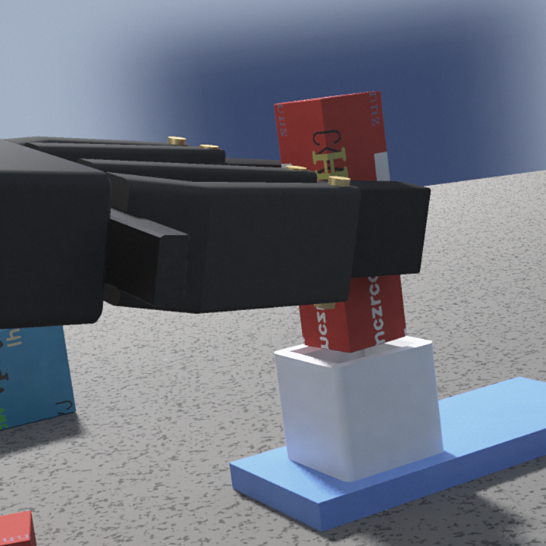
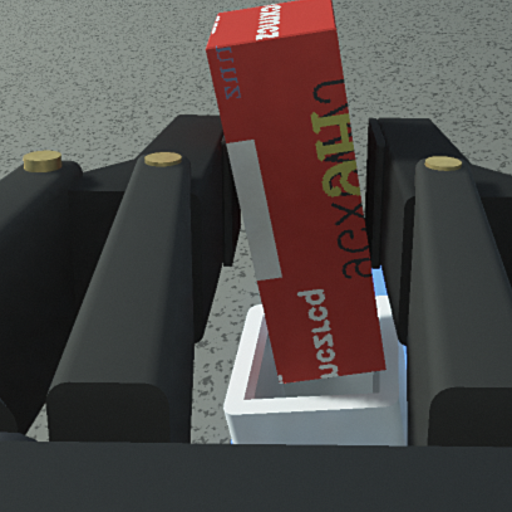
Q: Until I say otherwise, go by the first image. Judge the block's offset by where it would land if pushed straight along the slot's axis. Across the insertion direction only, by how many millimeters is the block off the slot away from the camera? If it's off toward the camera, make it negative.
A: -3.1 mm
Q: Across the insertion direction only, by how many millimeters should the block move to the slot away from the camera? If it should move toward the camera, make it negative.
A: +3.1 mm
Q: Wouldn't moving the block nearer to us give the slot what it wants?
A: No
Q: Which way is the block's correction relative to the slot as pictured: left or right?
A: Left
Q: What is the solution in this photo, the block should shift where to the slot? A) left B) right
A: A
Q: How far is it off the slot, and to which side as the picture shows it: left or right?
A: 1.0 mm to the right
